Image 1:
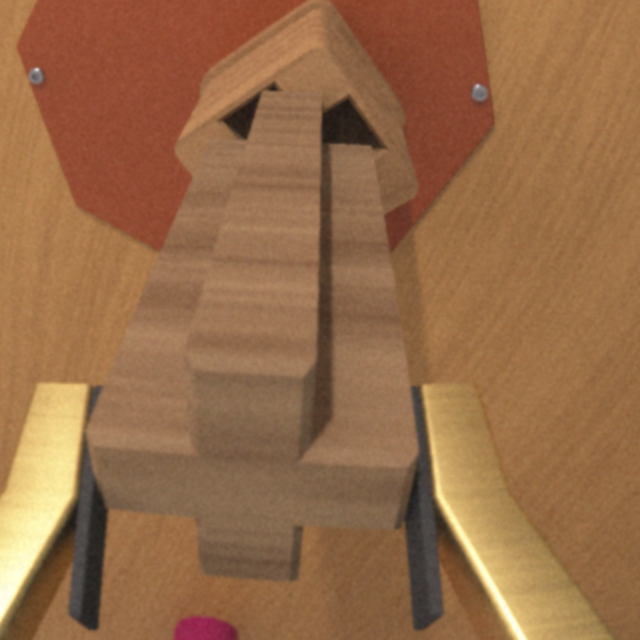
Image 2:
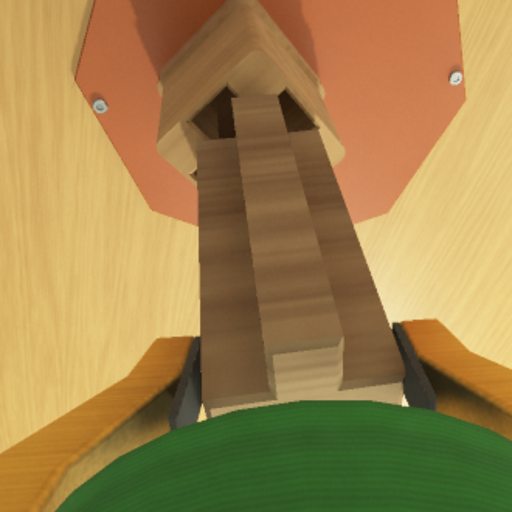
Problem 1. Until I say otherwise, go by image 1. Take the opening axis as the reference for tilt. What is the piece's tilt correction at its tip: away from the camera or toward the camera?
The tip needs 1.7° toward the camera.

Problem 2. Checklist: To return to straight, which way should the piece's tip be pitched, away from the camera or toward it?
The tip should be pitched 1.7° toward the camera.

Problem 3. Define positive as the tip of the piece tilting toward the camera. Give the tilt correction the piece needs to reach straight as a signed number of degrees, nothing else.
1.7

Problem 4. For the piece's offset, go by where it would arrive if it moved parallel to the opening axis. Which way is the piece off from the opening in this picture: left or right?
left

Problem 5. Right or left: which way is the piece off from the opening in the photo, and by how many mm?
Left, 1.8 mm

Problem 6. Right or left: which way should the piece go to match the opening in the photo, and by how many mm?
Right, 1.8 mm
